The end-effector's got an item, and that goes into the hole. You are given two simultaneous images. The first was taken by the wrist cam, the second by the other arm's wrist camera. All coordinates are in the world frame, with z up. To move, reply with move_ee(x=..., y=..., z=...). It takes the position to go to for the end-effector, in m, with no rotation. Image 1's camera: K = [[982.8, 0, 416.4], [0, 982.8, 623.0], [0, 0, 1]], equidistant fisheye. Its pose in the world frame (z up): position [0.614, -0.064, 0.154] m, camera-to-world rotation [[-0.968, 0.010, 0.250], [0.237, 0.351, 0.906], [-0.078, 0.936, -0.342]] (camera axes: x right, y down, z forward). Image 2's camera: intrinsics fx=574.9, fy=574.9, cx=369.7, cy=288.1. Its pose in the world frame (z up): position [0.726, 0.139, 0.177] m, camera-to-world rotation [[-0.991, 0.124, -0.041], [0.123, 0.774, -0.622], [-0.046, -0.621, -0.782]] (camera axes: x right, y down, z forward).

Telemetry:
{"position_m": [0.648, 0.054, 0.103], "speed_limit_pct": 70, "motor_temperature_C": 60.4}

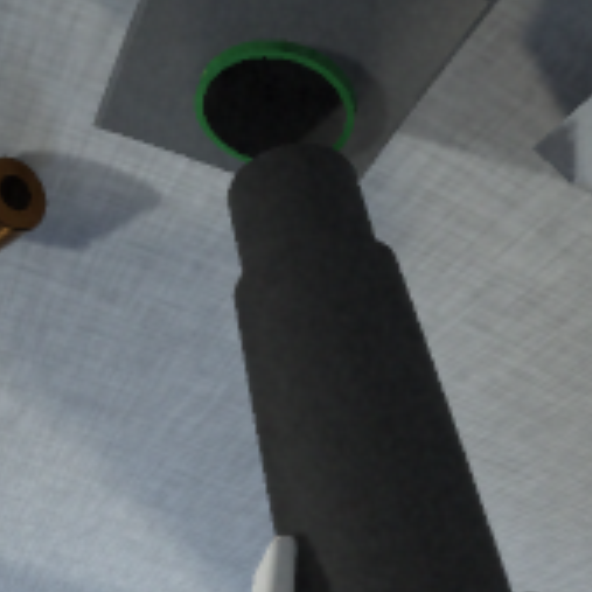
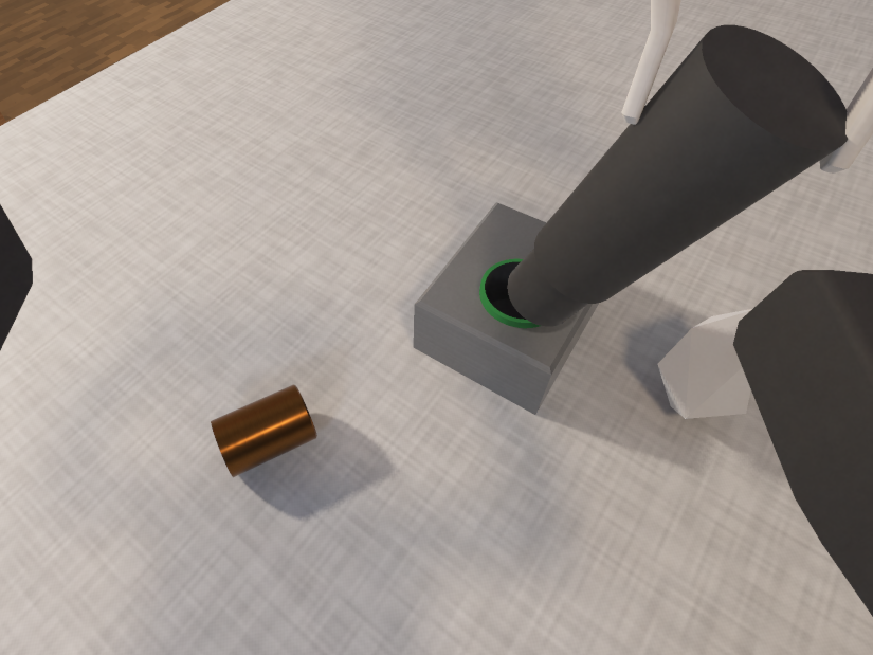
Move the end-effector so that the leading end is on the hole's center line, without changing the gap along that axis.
move_ee(x=0.649, y=0.045, z=0.103)
